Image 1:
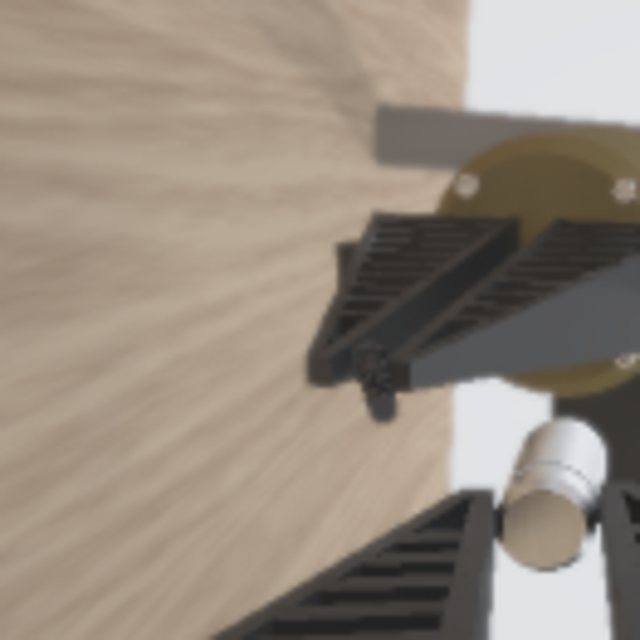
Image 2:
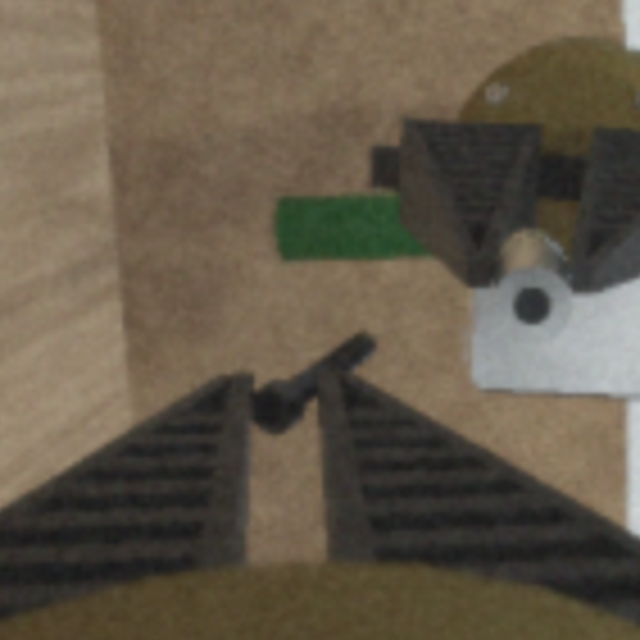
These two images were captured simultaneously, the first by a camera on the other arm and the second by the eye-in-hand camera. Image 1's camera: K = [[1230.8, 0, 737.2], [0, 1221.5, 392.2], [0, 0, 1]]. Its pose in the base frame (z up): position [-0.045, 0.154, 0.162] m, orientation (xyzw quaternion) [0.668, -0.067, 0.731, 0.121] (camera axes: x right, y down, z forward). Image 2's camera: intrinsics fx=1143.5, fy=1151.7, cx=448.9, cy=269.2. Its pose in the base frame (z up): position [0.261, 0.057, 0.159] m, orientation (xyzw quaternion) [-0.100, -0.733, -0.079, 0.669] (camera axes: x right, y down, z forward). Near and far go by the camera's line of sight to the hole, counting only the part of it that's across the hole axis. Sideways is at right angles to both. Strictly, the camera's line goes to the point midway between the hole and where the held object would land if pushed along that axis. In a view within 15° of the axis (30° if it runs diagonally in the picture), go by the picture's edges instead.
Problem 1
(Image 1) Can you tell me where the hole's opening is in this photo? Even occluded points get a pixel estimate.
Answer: (562, 460)
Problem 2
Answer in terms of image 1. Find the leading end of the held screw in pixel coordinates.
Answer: (384, 410)
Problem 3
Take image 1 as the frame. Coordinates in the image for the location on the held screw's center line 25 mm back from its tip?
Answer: (369, 364)
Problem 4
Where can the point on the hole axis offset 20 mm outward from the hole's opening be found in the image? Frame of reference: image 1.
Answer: (574, 416)
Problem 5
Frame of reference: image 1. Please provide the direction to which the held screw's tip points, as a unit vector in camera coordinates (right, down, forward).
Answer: [0.34, 0.26, -0.90]
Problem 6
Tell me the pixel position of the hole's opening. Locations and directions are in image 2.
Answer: (532, 306)
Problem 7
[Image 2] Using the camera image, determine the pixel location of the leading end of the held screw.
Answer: (364, 345)
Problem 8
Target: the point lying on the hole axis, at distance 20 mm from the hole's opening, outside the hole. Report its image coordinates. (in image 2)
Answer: (533, 352)
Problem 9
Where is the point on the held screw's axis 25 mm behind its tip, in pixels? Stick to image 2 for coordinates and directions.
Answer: (277, 406)
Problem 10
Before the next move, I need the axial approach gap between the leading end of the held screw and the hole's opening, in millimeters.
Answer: 3.0 mm
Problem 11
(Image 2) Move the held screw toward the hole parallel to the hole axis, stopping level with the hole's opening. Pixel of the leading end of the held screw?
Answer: (367, 338)
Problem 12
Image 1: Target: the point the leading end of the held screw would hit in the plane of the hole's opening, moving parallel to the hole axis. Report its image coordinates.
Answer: (378, 417)
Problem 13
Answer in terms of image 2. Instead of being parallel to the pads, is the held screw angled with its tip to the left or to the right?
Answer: Right
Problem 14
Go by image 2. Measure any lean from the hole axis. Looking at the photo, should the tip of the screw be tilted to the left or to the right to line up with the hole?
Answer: To the left.
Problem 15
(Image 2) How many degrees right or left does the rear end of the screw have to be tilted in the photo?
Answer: 17° right.
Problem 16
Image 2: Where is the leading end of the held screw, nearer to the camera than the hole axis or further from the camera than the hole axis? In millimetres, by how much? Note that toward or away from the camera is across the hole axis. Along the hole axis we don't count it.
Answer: Further, 9.4 mm
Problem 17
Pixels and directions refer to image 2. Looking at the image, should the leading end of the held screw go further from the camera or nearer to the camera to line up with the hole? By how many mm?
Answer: Nearer, 9.4 mm
